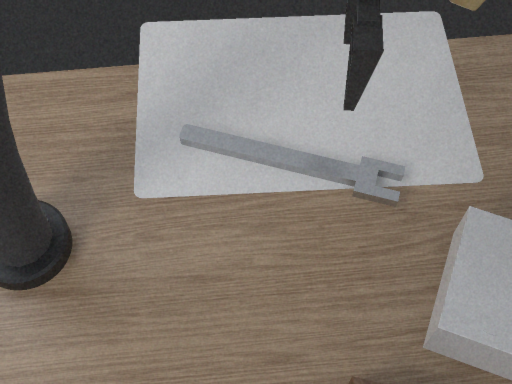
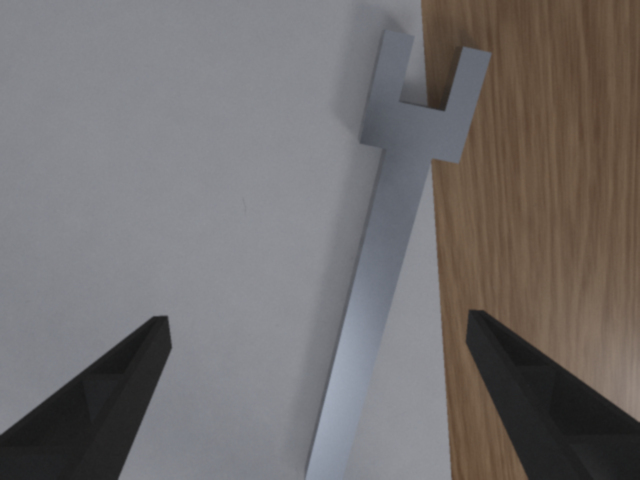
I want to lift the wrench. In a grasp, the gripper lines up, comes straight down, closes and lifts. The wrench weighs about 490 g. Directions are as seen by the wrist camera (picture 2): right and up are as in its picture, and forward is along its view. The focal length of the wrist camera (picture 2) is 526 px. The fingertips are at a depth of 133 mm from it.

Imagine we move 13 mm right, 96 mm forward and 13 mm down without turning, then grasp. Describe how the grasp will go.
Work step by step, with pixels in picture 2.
Open fingertips: (263, 323) and (435, 319)
Their height above the table: 32 mm
Way in: clear.
Between the pads: nothing. They close 20 mm short of it.
Answer: The fingers miss it, and close on air.

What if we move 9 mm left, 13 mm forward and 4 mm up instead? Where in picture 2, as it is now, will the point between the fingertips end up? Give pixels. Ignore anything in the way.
(286, 307)

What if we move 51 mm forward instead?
(319, 304)

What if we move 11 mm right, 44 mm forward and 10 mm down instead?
(350, 335)

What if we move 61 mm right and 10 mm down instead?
(560, 368)
